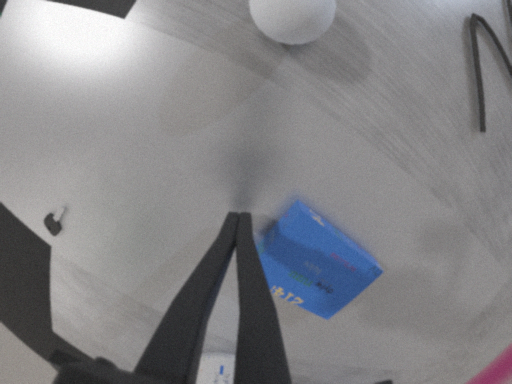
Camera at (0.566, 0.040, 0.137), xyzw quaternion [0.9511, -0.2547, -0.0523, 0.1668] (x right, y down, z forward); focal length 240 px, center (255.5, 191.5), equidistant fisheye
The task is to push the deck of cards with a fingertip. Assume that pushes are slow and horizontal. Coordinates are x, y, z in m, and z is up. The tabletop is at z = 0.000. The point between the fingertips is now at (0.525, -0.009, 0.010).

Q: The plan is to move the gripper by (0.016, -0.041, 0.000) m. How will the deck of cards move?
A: It slides along with almost no turn.
